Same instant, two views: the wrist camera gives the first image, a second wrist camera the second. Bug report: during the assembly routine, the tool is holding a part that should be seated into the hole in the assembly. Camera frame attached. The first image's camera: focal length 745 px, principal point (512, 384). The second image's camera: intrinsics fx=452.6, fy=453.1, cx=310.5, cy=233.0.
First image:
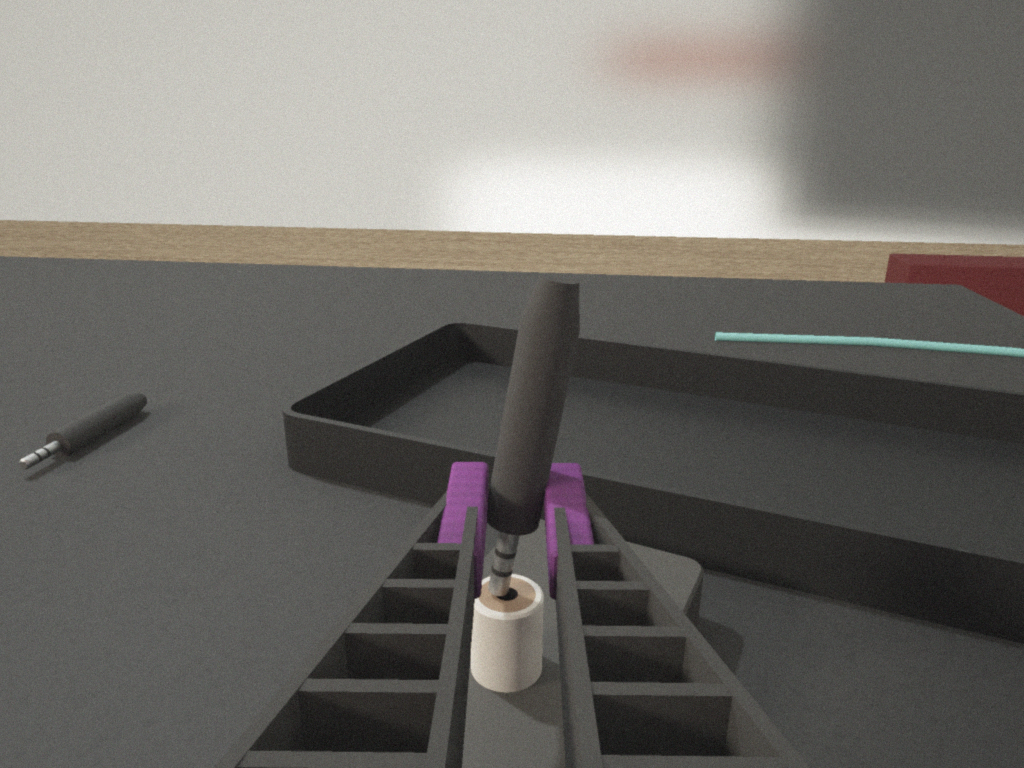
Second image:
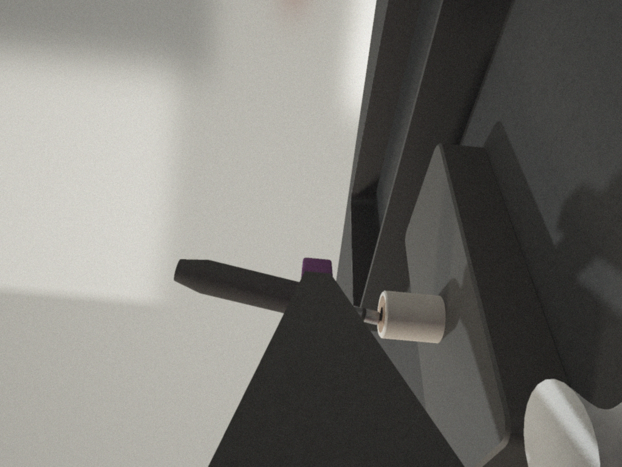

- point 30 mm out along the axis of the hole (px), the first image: (507, 430)
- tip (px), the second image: (379, 318)
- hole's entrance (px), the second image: (381, 314)
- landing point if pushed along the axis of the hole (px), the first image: (497, 593)

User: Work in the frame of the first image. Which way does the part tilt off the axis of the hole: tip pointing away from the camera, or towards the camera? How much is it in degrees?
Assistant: 0 degrees
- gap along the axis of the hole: 0.3 mm
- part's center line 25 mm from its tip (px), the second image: (287, 296)
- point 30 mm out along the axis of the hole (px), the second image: (268, 303)

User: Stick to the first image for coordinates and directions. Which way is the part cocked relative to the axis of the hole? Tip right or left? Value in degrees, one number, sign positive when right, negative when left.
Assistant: -9

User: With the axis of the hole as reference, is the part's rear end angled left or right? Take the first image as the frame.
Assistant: right
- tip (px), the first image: (497, 591)

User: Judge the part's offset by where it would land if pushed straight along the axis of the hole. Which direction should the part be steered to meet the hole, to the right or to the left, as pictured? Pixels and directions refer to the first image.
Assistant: It should be steered to the right.
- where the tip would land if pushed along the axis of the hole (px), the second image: (380, 318)
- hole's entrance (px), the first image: (506, 594)
